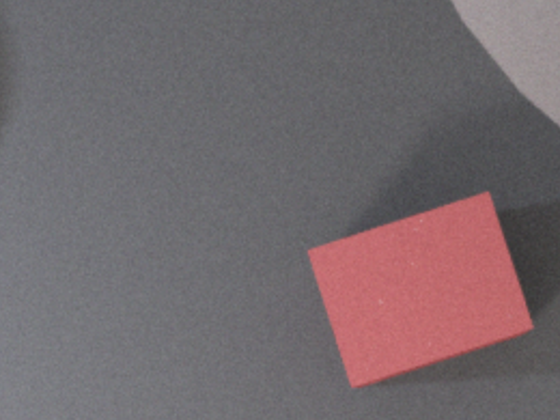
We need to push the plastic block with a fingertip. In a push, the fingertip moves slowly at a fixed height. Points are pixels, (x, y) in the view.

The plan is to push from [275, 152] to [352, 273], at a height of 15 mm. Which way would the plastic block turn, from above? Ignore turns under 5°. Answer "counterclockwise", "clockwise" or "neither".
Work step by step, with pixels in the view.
In the view, it goes mostly down.
The center of mass is at [420, 295].
The push's line passes left of the center of mass.
Pushing down, left of the center of mass, turns it counterclockwise.
Answer: counterclockwise
